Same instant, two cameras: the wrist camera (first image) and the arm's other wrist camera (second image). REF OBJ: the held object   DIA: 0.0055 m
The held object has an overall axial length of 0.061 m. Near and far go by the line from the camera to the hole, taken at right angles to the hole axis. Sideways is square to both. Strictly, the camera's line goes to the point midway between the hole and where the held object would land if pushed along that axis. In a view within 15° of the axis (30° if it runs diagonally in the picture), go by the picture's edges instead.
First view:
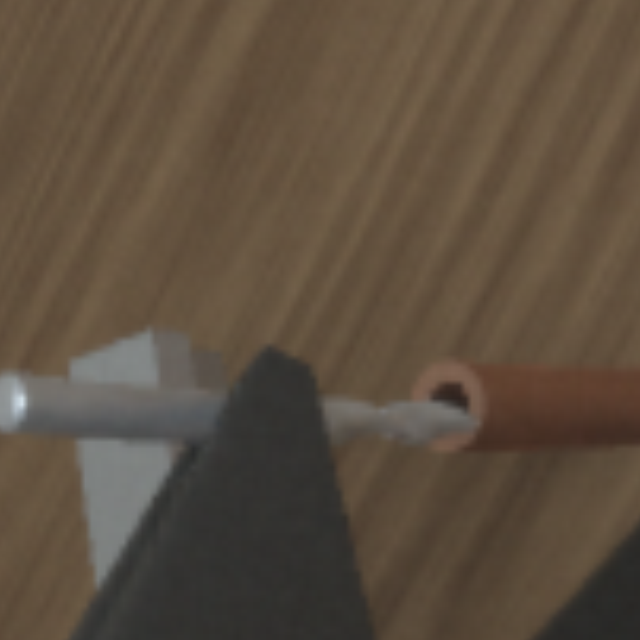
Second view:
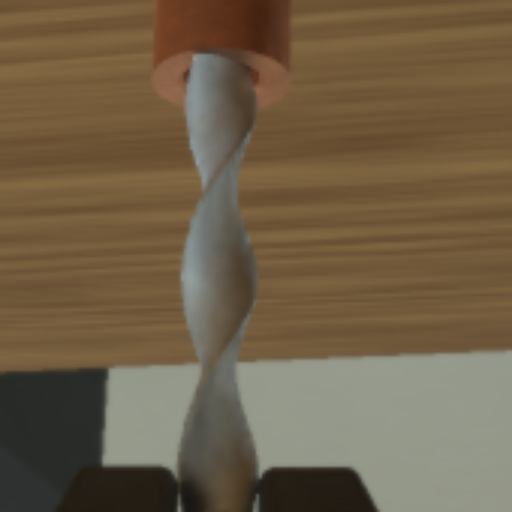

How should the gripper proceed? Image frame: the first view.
Shift the held object 2.0 mm up in the image and 2.1 mm away from the camera. Then guide it straight in.
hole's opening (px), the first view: (446, 406)
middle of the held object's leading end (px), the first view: (459, 423)
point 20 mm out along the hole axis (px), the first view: (323, 402)
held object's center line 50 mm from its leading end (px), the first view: (102, 410)
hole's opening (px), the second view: (221, 81)
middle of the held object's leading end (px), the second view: (222, 66)
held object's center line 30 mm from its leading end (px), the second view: (218, 461)
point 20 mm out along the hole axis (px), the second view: (215, 328)
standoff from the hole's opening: 0.2 mm
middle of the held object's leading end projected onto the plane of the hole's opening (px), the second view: (222, 64)
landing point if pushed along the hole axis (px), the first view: (460, 423)
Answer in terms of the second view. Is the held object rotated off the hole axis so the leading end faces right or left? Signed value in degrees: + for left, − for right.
1
